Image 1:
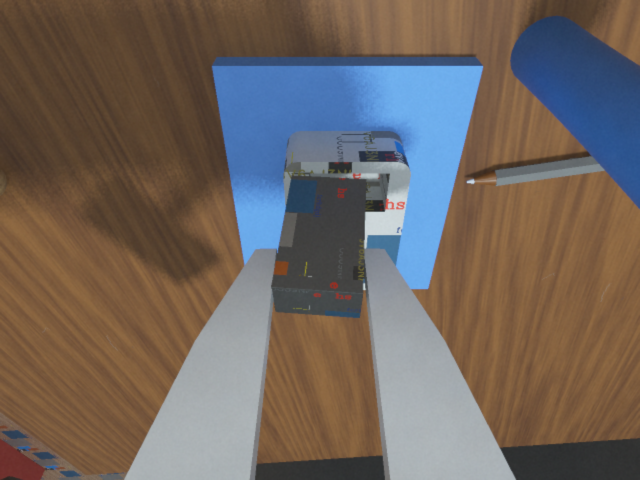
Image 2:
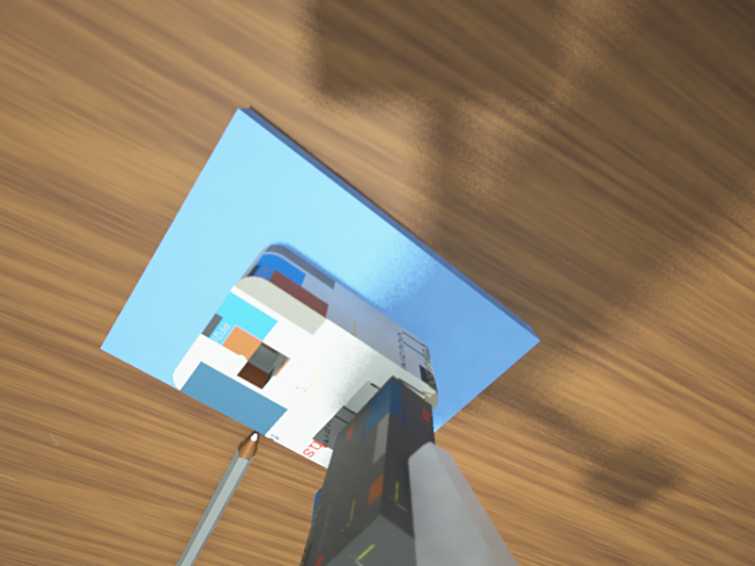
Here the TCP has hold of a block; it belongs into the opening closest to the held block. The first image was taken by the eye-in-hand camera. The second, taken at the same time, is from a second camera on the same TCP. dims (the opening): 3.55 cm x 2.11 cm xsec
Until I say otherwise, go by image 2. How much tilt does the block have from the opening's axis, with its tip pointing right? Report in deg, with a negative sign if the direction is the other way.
5

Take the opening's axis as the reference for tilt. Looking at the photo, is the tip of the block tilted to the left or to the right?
To the right.

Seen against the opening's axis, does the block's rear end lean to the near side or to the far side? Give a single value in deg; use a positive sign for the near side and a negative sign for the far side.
10

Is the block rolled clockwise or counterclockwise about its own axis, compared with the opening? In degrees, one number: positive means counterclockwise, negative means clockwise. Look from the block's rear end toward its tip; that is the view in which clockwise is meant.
0

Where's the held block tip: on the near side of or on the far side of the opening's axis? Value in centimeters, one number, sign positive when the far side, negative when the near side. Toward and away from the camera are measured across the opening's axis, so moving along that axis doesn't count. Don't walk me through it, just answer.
-0.5

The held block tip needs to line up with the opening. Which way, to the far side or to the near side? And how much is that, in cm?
0.5 cm to the far side

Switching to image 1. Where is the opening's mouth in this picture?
(348, 193)

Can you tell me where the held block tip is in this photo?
(328, 191)

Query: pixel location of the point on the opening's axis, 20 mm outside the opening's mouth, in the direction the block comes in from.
(350, 221)

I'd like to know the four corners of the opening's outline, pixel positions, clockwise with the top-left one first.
(309, 173), (389, 173), (385, 211), (309, 211)

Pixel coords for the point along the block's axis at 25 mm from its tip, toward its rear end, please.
(324, 234)

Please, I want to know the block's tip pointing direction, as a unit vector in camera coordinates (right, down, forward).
[0.09, -0.78, 0.62]

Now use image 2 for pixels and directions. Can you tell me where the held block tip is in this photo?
(383, 419)

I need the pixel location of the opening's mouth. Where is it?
(361, 424)

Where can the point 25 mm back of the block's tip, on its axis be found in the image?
(377, 470)

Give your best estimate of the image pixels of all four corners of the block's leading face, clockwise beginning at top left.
(392, 374), (431, 404), (374, 461), (337, 434)

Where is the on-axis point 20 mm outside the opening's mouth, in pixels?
(359, 471)

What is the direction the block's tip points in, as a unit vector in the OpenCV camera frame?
[0.08, -0.27, 0.96]

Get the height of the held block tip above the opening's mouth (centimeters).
0.3

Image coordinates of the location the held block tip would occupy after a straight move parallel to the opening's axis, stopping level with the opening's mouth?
(383, 413)

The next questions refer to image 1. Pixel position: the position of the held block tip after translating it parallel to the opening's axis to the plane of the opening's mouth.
(328, 187)

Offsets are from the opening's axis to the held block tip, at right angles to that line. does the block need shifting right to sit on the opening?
yes

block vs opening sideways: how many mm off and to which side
9 mm, left
